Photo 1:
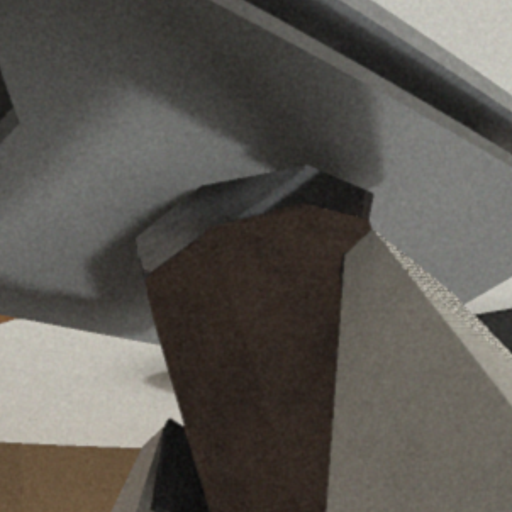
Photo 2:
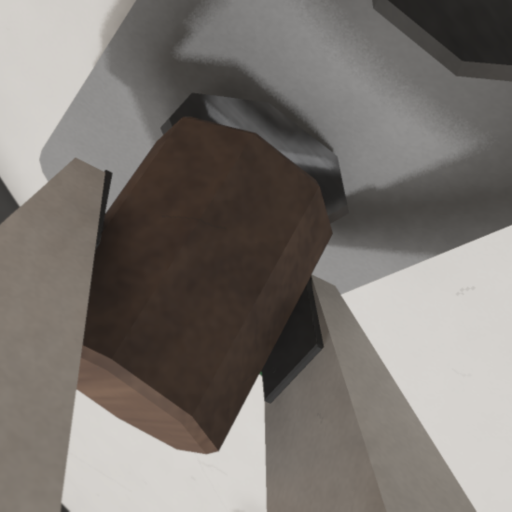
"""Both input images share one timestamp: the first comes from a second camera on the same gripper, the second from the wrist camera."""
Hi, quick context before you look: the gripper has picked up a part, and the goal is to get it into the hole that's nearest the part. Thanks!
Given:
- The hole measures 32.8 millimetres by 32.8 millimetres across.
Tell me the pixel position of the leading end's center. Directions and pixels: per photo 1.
(254, 261)

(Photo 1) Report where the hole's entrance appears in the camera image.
(256, 241)

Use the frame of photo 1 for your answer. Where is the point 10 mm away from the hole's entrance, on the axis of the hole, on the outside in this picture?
(272, 304)

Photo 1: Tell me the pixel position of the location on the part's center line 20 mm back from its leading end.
(300, 397)

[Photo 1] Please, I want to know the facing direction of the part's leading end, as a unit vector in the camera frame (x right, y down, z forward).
[-0.31, -0.87, 0.38]

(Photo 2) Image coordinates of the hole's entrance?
(252, 169)

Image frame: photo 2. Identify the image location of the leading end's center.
(245, 180)

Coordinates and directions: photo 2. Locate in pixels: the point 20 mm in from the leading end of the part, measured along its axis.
(185, 279)

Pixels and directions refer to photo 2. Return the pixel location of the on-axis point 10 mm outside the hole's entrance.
(227, 213)

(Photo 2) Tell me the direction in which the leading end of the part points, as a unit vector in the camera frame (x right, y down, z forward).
[0.49, -0.74, 0.45]

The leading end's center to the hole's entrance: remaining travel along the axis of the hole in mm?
3.5 mm

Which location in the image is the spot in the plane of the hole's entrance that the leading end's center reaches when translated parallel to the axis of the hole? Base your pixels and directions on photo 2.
(254, 166)

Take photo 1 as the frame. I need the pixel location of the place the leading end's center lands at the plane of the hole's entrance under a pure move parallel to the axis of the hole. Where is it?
(249, 240)

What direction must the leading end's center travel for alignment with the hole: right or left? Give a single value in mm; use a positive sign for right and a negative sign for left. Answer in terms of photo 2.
0.0

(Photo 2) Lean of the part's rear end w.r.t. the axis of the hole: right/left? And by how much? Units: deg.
1.7° left

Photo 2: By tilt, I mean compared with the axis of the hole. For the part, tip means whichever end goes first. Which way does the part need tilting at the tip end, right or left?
Left

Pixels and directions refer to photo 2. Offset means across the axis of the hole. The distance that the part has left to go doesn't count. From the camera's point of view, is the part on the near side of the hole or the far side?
The near side.

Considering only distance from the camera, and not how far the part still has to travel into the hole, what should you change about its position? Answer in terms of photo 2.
Move it farther from the camera

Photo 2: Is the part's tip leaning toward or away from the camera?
It's leaning toward the camera.

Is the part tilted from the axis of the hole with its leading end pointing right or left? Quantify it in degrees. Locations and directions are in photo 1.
4.2° left

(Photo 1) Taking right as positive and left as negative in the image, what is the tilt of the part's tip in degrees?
-4.2°
